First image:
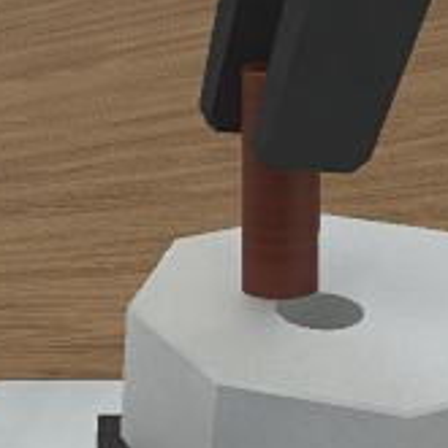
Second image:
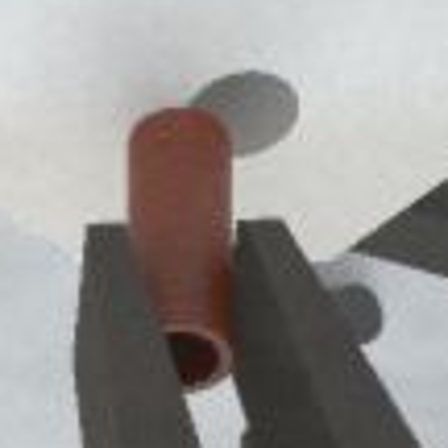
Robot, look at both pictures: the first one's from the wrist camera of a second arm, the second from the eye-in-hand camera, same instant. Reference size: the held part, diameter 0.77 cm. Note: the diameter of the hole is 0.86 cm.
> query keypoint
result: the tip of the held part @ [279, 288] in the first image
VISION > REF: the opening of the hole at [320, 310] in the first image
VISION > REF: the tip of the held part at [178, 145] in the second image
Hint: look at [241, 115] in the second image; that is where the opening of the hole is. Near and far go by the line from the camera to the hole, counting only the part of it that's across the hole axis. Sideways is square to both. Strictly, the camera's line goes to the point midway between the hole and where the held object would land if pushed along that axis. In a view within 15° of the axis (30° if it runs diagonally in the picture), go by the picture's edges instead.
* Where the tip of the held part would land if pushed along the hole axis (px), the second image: [177, 138]
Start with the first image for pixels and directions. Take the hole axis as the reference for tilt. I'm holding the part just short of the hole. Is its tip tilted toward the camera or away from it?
Toward the camera.
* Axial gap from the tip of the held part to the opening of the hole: 1 mm
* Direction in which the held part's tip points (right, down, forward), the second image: [0.14, -0.73, 0.67]
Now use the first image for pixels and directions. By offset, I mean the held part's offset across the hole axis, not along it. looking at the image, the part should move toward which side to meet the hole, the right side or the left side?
the right side
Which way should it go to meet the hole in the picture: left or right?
Right
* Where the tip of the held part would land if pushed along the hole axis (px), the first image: [279, 295]
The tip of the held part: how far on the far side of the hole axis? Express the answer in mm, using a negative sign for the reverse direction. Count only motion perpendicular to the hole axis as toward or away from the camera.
3
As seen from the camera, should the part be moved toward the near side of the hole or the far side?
near
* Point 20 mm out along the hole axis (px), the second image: [294, 306]
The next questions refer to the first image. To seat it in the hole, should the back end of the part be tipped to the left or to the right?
right
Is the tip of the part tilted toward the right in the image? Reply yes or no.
yes
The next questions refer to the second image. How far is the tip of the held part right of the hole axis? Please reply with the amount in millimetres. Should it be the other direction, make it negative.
-5
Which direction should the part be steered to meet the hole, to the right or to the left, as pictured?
It should be steered to the right.
